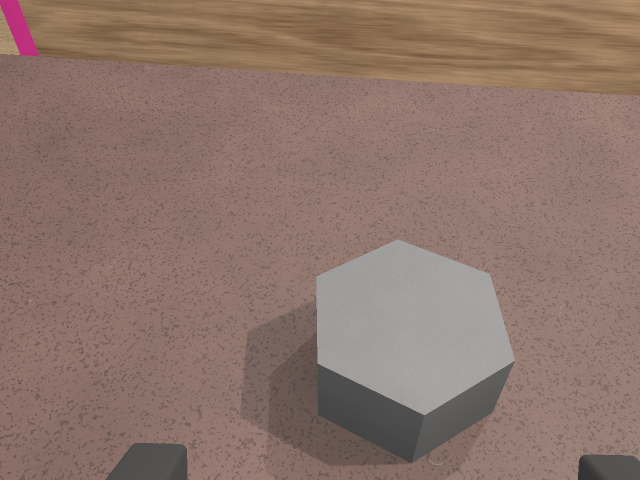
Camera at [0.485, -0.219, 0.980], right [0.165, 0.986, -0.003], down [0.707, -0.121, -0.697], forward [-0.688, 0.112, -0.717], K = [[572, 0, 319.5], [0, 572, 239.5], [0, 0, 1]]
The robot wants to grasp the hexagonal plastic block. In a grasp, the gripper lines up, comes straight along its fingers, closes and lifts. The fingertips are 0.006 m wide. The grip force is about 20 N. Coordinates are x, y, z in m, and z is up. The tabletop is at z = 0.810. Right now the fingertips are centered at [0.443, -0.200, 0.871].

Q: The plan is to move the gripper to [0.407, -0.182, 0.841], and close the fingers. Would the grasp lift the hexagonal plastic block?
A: No
